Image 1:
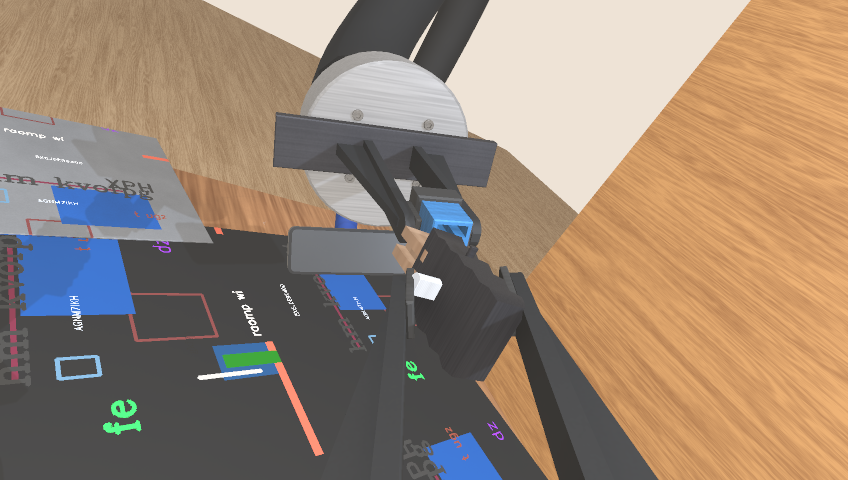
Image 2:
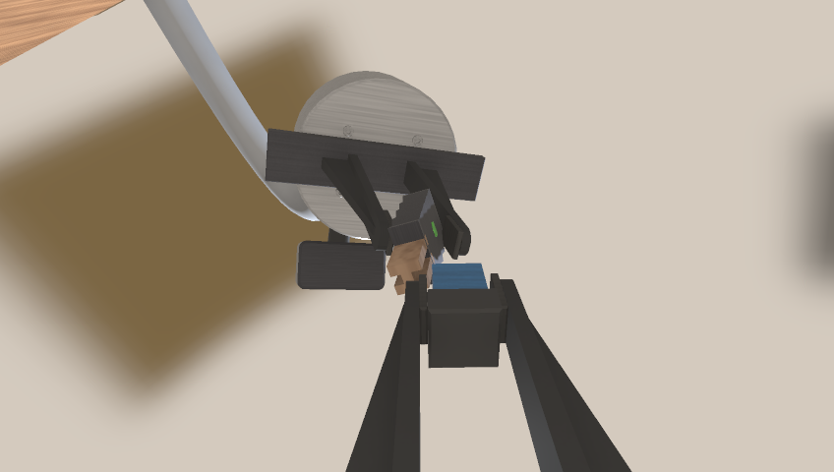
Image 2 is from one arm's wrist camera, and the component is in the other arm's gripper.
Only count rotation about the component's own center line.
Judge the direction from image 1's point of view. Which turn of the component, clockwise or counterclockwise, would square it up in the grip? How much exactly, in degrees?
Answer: 29° counterclockwise
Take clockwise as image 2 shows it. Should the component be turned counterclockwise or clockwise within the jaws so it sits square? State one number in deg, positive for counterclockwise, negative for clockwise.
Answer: -29
